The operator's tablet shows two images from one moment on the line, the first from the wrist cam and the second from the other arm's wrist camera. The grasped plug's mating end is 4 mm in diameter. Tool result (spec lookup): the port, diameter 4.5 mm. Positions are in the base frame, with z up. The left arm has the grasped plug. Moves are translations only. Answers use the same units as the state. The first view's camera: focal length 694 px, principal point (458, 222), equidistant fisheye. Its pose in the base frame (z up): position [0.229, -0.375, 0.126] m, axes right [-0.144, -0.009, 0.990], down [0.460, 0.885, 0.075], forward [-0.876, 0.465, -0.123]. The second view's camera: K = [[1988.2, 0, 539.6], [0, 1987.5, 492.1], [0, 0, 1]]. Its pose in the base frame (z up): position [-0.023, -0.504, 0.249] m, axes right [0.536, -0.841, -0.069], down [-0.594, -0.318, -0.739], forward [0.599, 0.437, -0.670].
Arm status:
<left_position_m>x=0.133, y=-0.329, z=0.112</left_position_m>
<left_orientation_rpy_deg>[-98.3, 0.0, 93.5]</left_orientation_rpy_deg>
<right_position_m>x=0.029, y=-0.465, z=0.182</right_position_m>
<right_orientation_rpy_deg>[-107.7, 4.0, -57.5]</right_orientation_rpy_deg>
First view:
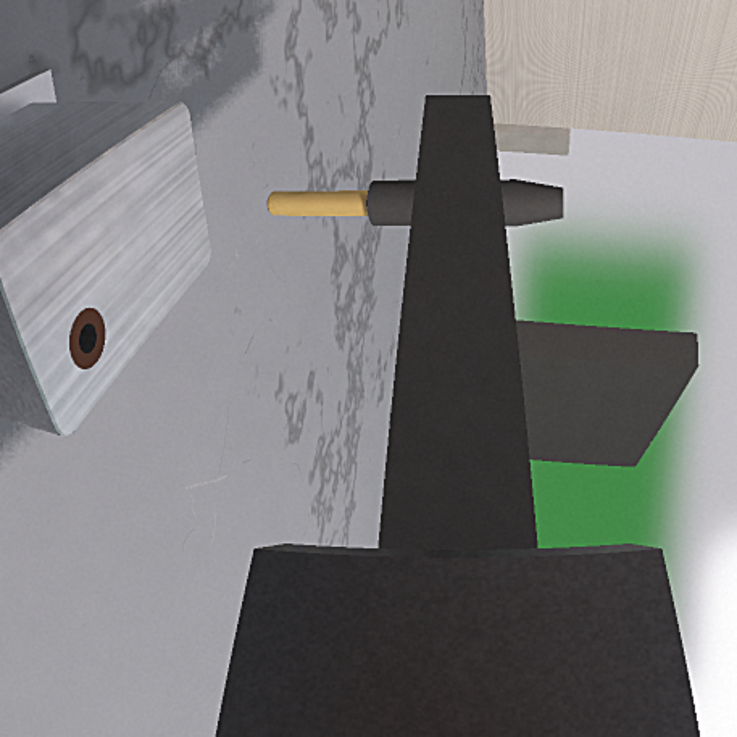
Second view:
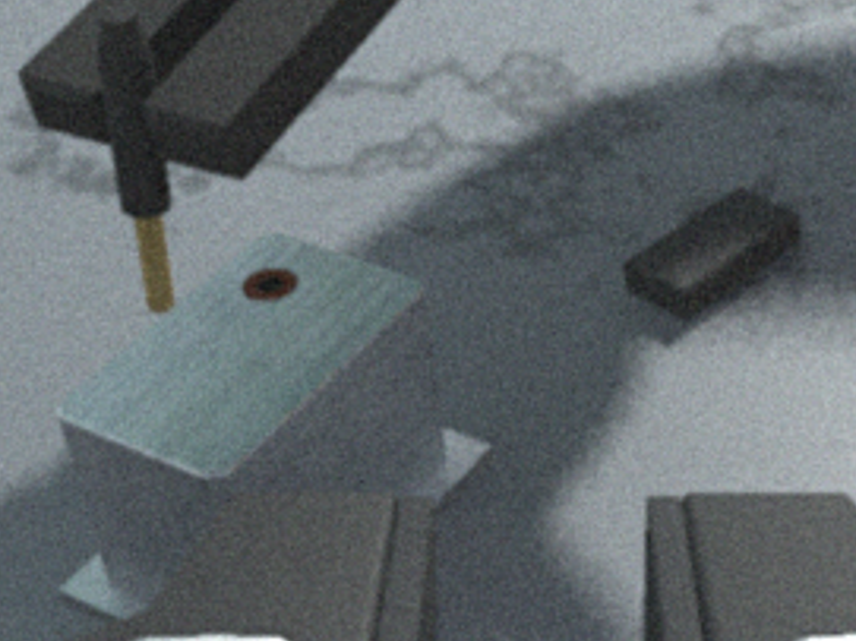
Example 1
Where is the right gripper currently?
x=0.029, y=-0.465, z=0.182
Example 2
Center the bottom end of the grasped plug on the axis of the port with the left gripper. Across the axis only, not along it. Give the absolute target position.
x=0.164, y=-0.321, z=0.112
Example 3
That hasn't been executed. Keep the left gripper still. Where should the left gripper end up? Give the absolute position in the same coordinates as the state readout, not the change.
x=0.133, y=-0.329, z=0.112
